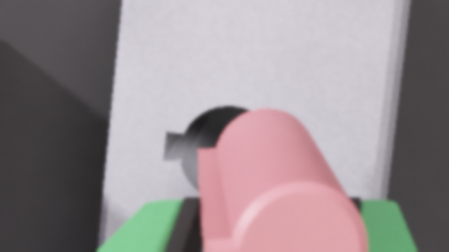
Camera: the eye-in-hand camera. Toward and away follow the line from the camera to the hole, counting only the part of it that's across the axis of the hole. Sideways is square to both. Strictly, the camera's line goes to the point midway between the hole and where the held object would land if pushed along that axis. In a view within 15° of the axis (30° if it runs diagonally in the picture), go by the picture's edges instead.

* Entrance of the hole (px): [229, 154]
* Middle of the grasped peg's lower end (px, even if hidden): [265, 157]
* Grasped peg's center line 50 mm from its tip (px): [296, 243]
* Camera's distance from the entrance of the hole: 20.8 cm
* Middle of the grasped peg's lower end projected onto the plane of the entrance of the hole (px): [277, 130]

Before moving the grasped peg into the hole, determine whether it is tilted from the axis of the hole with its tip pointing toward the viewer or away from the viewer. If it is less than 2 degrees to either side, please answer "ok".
Away

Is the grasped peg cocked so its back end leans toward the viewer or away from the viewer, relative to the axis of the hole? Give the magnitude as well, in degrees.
Toward, 17 degrees

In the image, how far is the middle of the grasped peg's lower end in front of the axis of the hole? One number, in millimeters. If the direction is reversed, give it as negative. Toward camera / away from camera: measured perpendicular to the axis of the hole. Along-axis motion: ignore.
5.6

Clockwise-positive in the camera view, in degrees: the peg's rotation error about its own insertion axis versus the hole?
-7°

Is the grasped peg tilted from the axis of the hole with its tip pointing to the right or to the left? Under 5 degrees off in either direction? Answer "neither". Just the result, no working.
Left
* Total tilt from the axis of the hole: 18 degrees
